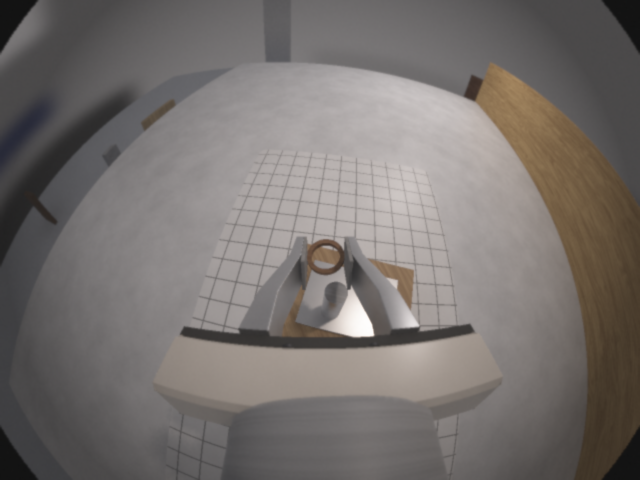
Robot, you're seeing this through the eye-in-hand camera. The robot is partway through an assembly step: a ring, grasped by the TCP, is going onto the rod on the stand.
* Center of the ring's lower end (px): (325, 258)
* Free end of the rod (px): (336, 292)
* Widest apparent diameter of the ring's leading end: 37 px
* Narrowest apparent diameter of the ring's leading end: 33 px
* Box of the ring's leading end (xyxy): [307, 242, 344, 275]
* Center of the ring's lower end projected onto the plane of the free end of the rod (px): (323, 275)
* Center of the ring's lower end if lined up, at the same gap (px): (340, 277)
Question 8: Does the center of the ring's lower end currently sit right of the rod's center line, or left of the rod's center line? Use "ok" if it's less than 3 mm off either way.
Left
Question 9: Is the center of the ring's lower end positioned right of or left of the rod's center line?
Left
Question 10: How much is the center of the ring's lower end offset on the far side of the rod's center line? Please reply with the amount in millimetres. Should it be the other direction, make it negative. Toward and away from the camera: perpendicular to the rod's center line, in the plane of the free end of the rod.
+13.3
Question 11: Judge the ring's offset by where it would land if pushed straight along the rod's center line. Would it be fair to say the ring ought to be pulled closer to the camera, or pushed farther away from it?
pulled
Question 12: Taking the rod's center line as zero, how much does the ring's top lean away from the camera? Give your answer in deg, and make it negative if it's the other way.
-5
